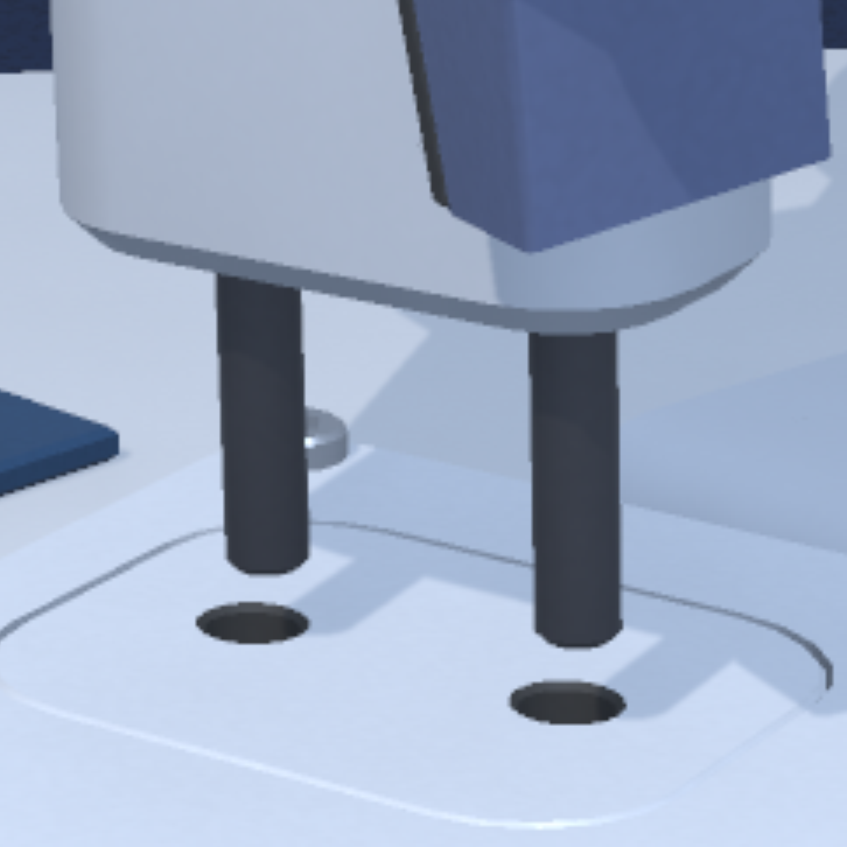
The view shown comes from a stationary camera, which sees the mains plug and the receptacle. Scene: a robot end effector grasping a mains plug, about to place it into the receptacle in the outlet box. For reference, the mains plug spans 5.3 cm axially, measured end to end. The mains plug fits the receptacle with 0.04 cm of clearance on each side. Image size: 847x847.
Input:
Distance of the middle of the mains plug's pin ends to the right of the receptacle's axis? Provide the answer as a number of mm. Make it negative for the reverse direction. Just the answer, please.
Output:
1
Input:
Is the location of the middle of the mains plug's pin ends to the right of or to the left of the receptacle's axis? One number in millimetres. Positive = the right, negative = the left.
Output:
1
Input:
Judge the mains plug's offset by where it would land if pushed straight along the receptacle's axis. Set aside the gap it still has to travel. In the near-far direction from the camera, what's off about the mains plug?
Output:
It's too near the camera.
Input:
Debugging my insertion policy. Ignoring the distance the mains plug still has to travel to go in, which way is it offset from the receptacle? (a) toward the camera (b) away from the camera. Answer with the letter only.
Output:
a
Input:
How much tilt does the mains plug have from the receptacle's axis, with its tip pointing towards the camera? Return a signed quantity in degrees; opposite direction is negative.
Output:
0
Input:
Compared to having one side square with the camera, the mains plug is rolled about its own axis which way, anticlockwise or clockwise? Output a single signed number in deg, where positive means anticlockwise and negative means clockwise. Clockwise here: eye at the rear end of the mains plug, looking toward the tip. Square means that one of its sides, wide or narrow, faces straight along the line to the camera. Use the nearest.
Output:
-35
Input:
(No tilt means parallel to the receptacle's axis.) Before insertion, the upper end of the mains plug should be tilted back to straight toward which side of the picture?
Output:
Right
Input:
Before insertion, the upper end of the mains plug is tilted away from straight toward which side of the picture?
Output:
Left
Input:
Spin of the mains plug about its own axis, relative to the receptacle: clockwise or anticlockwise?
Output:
Clockwise
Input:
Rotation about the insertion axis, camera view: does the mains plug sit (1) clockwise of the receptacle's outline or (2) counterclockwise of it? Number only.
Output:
1
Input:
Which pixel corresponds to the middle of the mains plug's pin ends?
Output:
(420, 599)
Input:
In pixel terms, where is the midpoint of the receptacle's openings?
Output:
(407, 662)
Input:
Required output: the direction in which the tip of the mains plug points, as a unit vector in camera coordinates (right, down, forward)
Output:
[0.03, 0.96, 0.28]
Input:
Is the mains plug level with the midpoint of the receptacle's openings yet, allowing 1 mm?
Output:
No
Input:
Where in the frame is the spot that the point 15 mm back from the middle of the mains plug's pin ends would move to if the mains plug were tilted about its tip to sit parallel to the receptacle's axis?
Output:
(427, 316)
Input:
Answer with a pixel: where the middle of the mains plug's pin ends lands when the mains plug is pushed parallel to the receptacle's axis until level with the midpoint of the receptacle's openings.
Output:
(417, 693)
